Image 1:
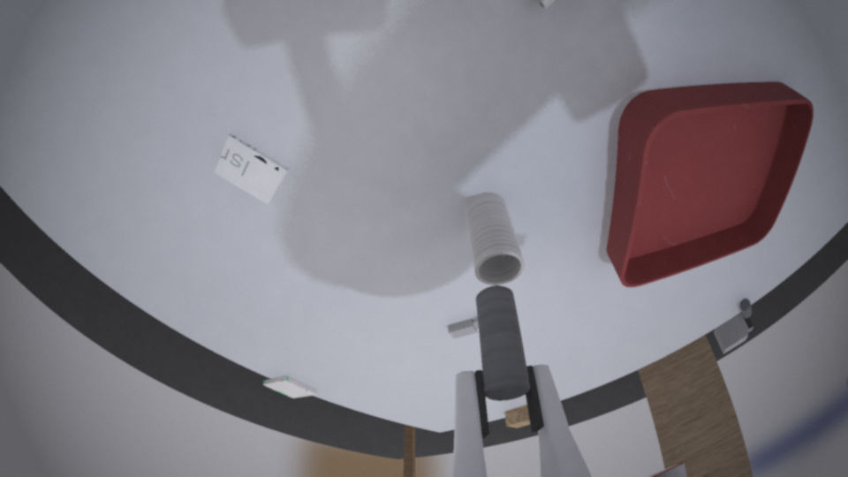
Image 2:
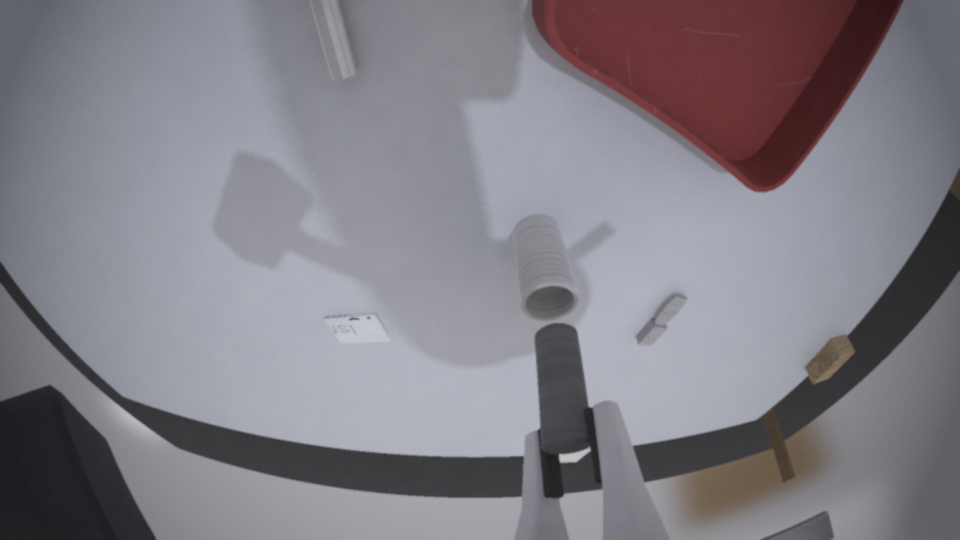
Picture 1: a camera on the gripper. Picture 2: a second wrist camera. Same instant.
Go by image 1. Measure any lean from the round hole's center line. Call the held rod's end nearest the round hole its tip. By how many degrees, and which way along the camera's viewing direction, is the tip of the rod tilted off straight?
2° away from the camera
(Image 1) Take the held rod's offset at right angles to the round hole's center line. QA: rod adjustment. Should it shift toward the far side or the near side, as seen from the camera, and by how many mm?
Near side, 4 mm
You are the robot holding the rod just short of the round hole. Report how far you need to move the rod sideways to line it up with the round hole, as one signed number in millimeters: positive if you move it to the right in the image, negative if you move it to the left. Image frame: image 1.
+4 mm
